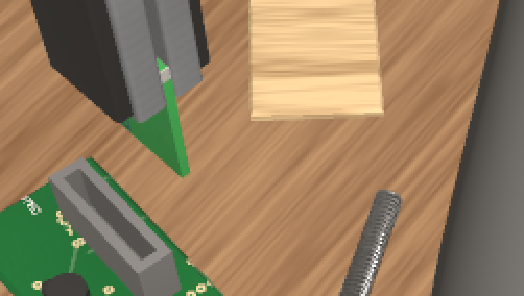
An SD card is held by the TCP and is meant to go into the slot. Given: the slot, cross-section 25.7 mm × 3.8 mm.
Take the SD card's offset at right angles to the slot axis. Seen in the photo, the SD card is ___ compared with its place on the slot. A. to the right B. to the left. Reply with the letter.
A
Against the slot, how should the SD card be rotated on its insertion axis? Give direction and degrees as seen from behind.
Clockwise 4°
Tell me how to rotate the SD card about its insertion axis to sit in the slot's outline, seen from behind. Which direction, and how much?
Clockwise, 4 degrees
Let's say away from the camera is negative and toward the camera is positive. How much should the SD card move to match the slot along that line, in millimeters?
+15.1 mm
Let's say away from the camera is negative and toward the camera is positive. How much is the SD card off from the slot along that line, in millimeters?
-15.1 mm
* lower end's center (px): (147, 141)
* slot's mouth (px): (109, 213)
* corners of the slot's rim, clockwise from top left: (63, 178), (79, 168), (156, 250), (140, 261)
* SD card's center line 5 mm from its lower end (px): (143, 126)
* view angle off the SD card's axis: 39°
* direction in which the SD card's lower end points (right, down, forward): [-0.07, 0.50, 0.86]
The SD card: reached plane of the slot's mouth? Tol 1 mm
yes
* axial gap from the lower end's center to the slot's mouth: 0.2 mm
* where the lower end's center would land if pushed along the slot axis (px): (147, 142)
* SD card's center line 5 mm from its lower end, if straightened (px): (143, 126)
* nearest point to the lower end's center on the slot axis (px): (109, 213)
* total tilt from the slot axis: 0°
